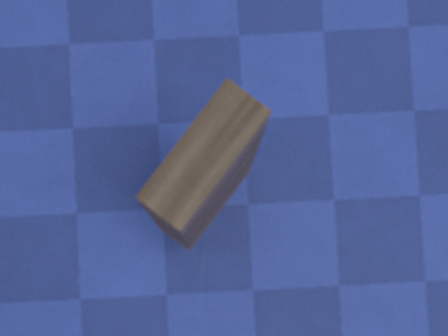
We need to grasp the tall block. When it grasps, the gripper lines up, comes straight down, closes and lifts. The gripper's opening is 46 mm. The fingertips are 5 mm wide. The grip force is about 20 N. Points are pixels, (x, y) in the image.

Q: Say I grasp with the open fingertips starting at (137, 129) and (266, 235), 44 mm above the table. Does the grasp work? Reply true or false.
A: true
